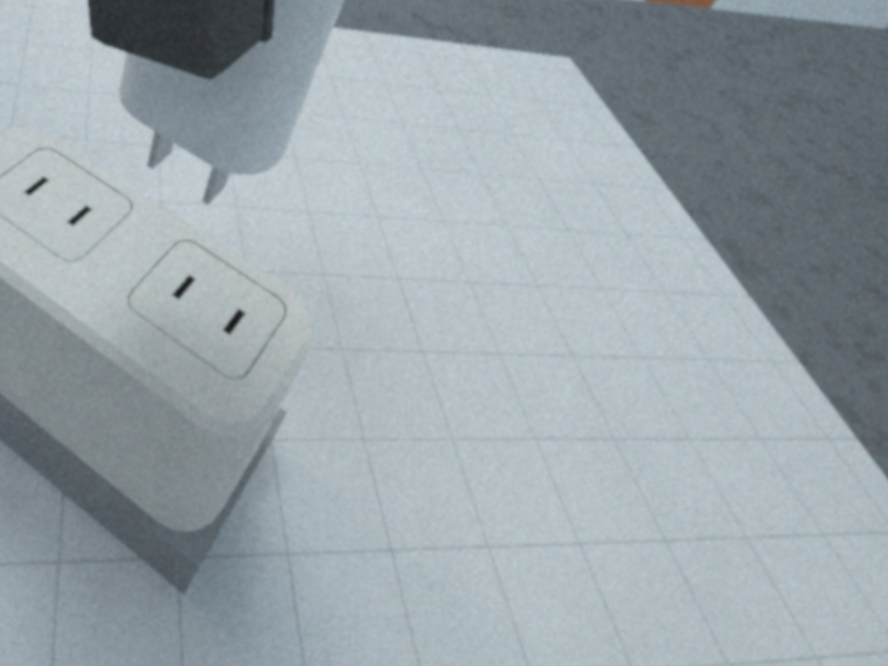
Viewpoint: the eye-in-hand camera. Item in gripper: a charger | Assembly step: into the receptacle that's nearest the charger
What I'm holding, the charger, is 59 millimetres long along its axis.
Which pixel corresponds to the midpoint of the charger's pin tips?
(185, 177)

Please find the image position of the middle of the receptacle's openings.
(208, 304)

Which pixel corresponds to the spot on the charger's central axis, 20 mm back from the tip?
(207, 99)

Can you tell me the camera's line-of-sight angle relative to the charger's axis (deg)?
44 degrees

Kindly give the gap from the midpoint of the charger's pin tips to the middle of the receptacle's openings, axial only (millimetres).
29.1 mm

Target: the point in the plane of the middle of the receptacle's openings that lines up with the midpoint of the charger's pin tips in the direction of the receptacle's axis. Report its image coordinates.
(160, 270)

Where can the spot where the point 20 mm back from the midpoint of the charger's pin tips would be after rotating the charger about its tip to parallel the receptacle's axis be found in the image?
(207, 99)

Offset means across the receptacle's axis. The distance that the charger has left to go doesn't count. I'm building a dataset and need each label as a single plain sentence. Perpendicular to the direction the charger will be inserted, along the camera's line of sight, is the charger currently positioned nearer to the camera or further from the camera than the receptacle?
It is positioned further from the camera.

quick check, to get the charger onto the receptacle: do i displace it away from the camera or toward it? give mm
toward the camera, 4.2 mm

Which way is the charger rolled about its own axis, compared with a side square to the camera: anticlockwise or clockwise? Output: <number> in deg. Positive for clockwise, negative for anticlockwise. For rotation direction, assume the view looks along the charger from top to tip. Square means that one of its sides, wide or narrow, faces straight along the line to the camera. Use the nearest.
23

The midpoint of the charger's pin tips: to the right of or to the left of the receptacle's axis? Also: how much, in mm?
Left, 11.8 mm

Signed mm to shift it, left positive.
-11.8 mm
